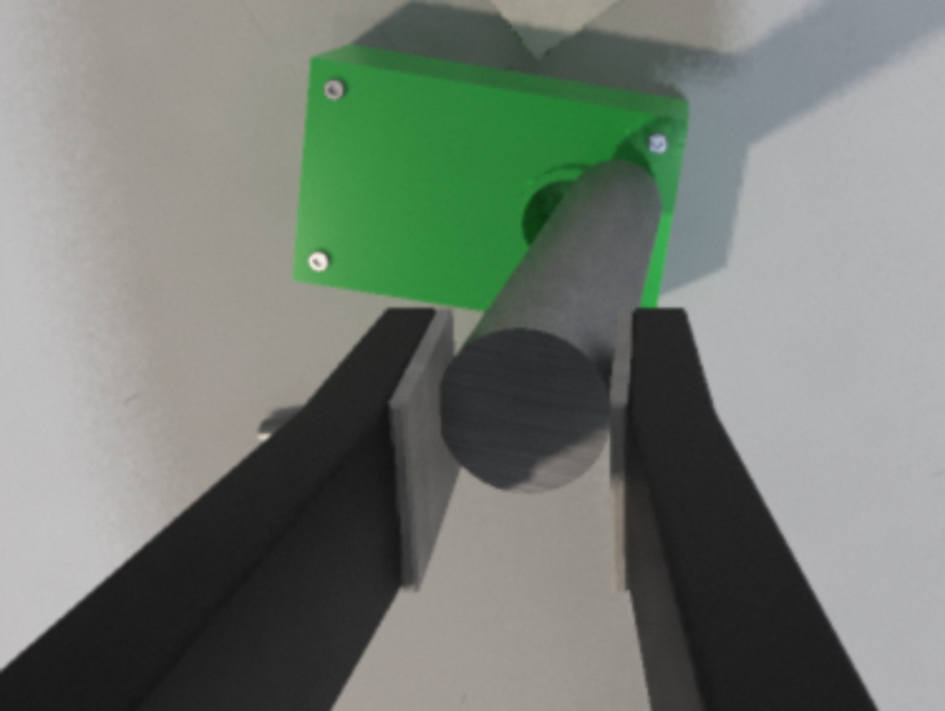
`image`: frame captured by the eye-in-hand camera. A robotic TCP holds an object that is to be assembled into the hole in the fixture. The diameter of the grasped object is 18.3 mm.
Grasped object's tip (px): (615, 206)
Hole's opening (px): (568, 225)
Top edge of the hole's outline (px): (567, 179)
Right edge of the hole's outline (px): (615, 226)
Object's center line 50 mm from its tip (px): (585, 273)
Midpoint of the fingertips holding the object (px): (537, 389)
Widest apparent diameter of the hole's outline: 94 px
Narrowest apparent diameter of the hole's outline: 90 px
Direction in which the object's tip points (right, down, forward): [0.06, -0.22, 0.97]
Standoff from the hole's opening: 9.9 mm
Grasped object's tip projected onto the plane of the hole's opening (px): (618, 194)

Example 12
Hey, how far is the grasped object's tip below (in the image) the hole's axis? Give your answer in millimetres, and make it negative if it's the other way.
-6.6

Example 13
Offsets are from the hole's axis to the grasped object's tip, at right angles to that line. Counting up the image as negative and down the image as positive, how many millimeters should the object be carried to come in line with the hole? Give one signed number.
+6.6 mm

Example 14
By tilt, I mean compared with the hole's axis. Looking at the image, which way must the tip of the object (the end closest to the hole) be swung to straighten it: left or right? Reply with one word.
left

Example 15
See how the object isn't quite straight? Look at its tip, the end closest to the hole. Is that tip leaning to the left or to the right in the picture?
Right

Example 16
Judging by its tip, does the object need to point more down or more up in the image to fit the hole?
up

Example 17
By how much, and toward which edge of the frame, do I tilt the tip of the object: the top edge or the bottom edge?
2° toward the top edge
